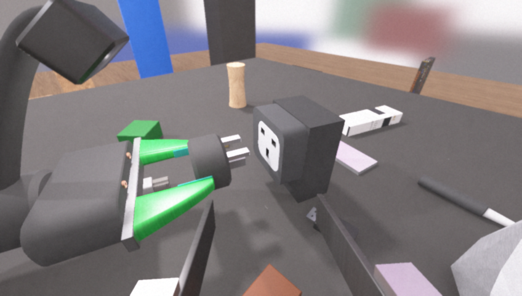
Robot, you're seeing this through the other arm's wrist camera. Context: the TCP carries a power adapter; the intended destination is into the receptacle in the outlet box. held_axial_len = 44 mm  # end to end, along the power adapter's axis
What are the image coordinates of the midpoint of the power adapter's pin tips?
(244, 153)
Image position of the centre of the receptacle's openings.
(267, 146)
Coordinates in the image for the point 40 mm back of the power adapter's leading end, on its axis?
(198, 165)
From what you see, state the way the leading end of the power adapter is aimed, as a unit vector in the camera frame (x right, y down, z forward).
[0.92, -0.24, 0.31]
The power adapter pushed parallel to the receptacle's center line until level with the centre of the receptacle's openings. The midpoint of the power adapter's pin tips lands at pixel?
(267, 147)
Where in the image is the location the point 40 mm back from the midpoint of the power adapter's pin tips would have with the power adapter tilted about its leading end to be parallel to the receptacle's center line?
(198, 164)
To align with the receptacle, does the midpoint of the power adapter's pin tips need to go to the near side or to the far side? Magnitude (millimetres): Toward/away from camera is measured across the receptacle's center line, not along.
Unclear from this view: somewhere between 3.0 mm to the near side and 7.0 mm to the far side. I'd look again from closer, or from another side.
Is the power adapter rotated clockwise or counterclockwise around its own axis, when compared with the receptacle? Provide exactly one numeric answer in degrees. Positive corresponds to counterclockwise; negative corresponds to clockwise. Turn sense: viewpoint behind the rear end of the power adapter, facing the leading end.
0
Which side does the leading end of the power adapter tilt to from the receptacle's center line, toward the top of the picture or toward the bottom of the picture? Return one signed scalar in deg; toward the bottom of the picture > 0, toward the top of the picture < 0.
-1
